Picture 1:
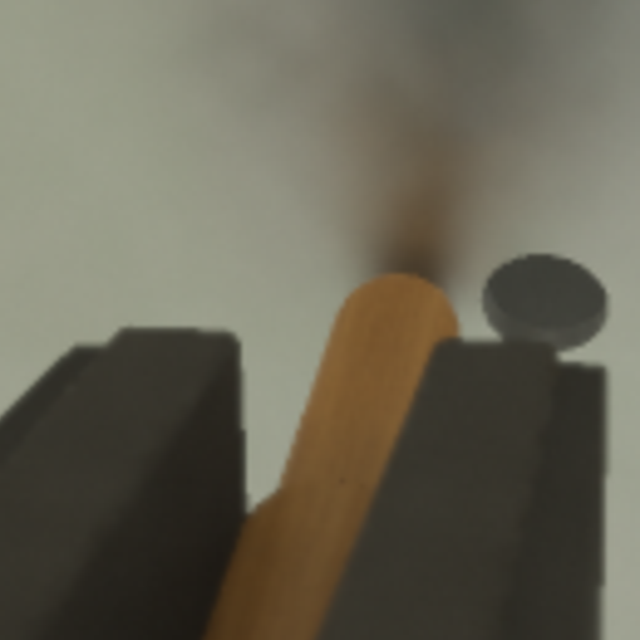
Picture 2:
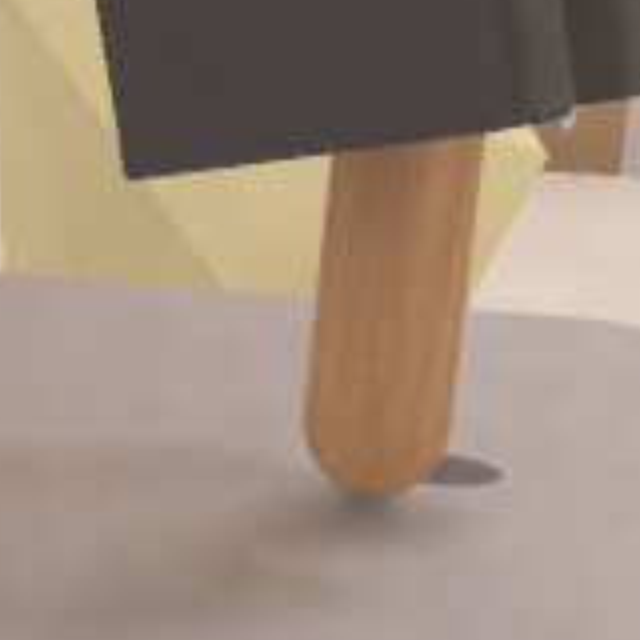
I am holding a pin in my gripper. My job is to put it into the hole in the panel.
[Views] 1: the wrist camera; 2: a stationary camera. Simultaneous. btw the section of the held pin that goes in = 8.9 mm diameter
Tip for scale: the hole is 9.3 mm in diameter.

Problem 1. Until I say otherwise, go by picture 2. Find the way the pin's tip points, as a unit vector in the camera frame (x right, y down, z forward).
[-0.12, 0.99, 0.09]

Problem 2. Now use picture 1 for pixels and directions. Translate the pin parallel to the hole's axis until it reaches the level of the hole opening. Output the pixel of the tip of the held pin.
[407, 296]

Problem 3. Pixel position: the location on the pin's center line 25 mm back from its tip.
[330, 569]

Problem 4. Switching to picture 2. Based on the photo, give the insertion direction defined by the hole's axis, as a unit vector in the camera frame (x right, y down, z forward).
[-0.12, 0.99, 0.09]

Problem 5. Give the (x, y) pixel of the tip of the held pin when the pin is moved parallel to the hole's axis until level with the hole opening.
[368, 495]

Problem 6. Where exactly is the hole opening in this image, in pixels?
[428, 467]

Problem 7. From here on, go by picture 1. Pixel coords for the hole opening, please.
[545, 304]

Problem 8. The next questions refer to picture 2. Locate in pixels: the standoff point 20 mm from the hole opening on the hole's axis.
[465, 148]

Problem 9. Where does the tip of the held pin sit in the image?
[369, 492]

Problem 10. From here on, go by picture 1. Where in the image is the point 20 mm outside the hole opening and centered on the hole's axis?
[510, 513]

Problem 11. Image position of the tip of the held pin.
[407, 297]

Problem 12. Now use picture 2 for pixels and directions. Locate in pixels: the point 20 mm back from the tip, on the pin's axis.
[406, 160]

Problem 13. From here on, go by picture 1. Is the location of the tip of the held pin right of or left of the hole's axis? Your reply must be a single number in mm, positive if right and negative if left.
-9.8

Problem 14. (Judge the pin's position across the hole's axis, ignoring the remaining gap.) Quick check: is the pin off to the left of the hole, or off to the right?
It's off to the left.
